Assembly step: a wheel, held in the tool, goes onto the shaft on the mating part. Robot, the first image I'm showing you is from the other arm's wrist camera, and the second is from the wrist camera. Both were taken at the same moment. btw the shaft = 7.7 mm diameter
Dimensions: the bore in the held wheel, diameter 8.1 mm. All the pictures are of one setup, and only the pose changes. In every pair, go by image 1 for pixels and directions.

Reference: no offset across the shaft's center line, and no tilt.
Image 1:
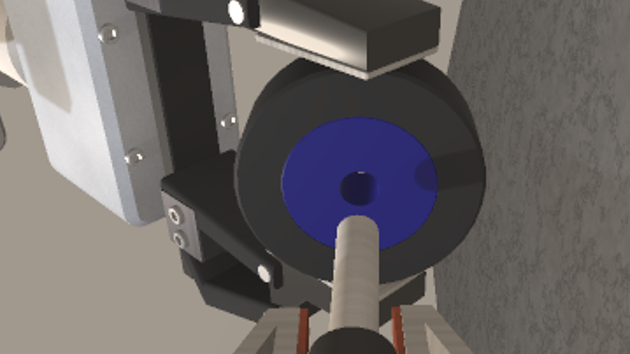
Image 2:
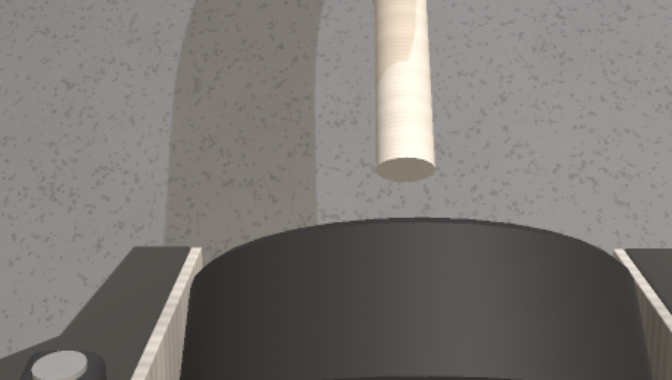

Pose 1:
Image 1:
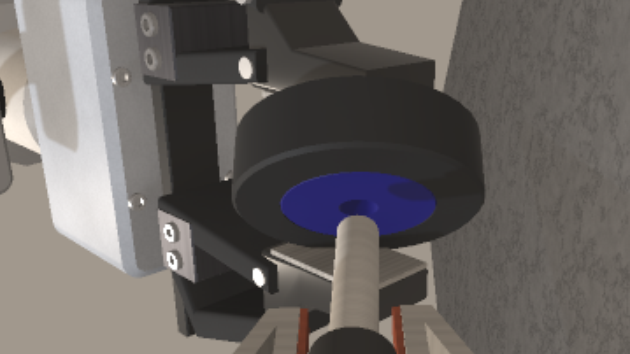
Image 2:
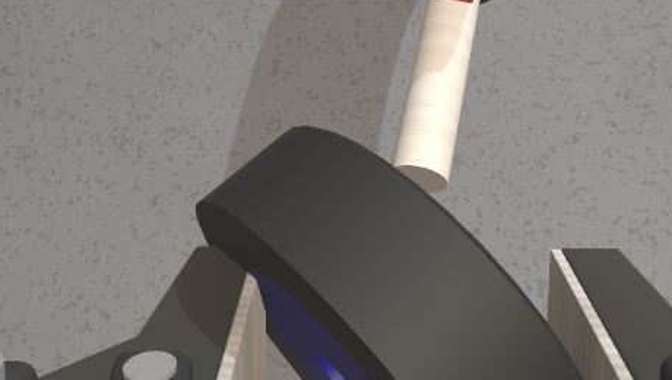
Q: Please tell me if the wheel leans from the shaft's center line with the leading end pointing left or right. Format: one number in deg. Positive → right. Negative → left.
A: 2
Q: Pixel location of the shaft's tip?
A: [357, 232]
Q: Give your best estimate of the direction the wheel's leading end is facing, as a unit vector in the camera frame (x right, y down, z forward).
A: [0.01, 0.92, -0.38]

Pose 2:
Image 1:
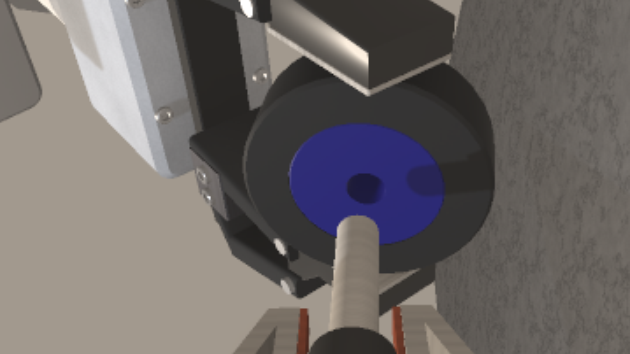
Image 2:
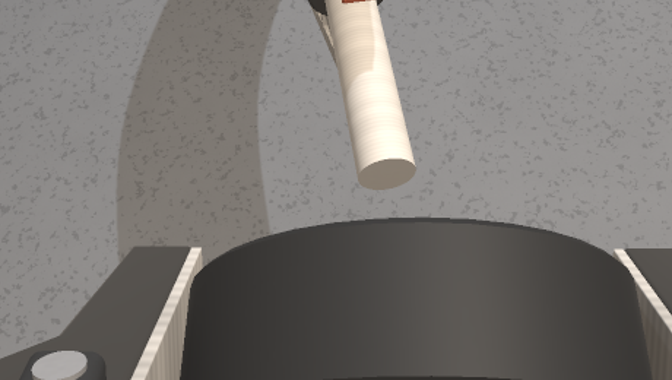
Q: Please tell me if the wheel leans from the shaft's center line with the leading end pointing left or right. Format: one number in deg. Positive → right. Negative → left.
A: -6
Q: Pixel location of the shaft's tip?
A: [357, 232]
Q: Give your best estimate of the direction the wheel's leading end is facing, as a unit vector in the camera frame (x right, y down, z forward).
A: [-0.14, 0.68, -0.72]

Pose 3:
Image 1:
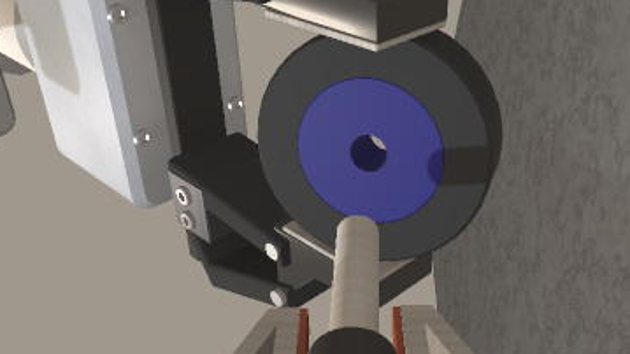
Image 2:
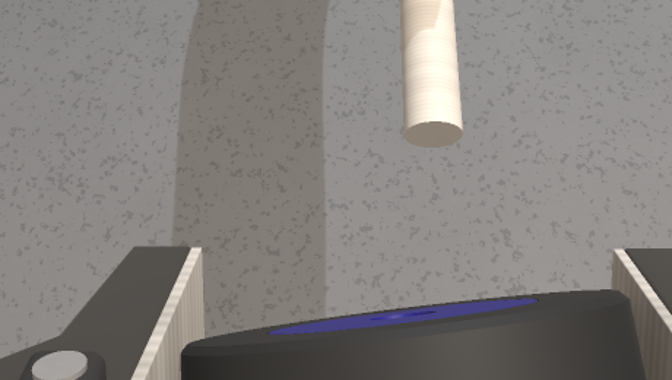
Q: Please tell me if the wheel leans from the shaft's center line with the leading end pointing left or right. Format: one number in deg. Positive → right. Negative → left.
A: -17
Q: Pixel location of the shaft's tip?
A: [357, 232]
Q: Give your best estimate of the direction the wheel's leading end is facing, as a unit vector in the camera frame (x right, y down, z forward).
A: [-0.31, 0.43, -0.85]

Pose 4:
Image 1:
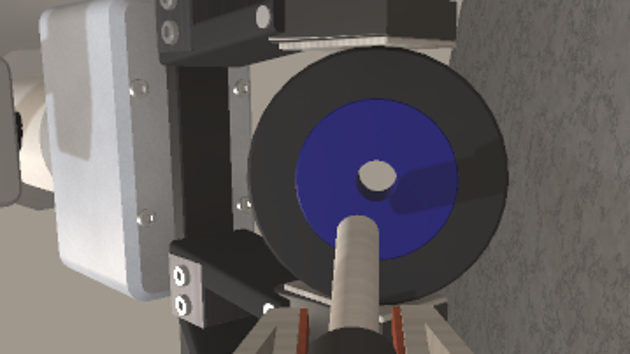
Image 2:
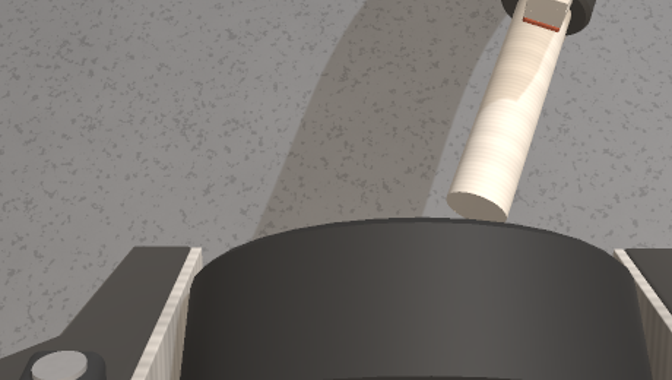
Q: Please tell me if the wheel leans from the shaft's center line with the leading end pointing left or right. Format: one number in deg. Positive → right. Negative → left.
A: -2
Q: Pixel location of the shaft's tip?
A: [357, 232]
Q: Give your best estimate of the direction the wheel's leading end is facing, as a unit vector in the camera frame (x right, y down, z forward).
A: [-0.05, 0.21, -0.98]
